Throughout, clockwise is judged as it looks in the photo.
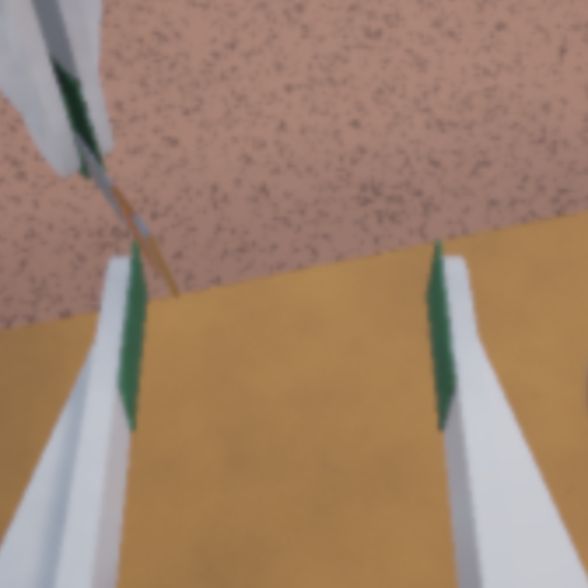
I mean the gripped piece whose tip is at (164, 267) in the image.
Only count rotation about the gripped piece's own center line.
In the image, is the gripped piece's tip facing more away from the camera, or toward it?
toward
